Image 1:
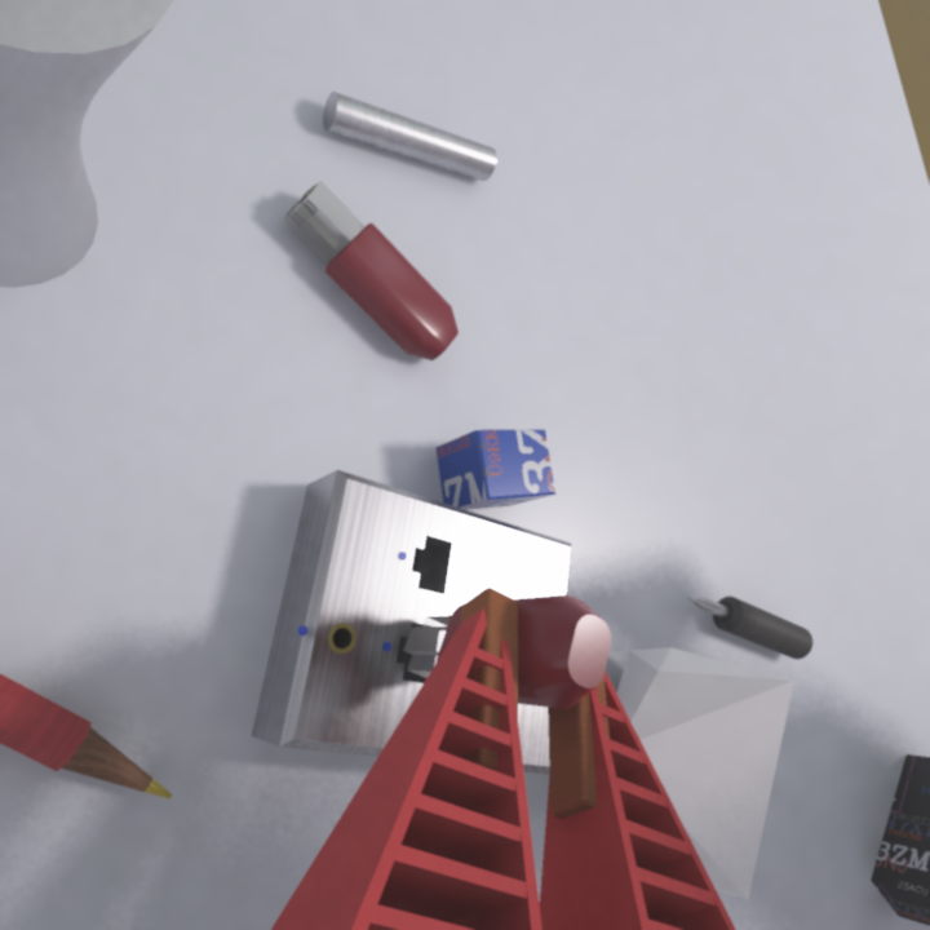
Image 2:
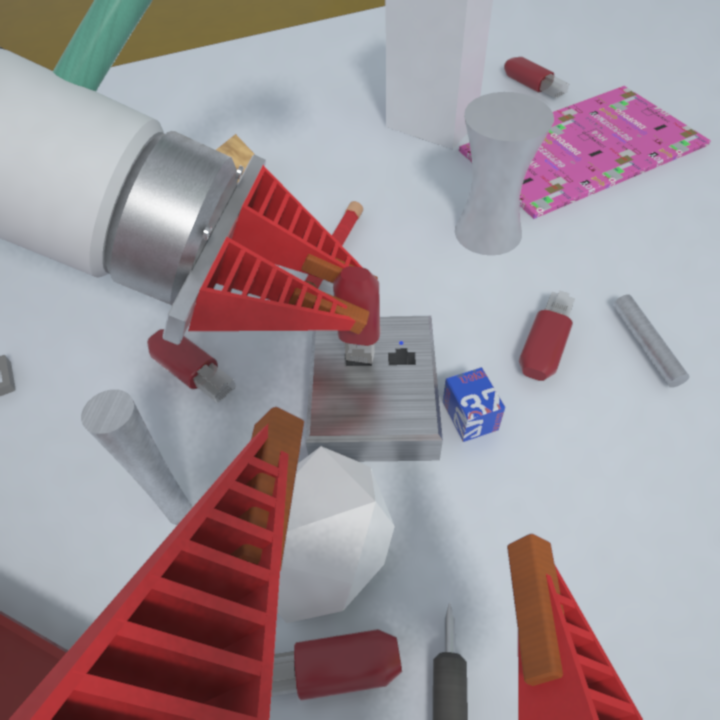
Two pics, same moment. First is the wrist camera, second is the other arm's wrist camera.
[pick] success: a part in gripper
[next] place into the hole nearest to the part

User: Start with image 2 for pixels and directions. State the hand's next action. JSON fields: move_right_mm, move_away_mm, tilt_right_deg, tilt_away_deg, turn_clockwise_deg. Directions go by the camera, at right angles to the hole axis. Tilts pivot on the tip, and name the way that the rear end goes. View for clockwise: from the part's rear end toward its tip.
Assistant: {"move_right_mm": -1.0, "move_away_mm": 0.2, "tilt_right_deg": 0, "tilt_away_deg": -1, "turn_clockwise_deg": -11}
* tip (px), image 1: (428, 648)
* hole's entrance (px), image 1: (421, 653)
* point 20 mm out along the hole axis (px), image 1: (473, 654)
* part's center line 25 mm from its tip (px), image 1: (496, 649)
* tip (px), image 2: (360, 356)
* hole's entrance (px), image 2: (358, 359)
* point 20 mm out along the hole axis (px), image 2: (356, 330)
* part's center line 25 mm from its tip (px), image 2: (358, 318)
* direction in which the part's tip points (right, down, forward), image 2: [0.04, 0.61, 0.79]
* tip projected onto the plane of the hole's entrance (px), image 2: (360, 359)
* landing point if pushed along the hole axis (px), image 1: (422, 648)
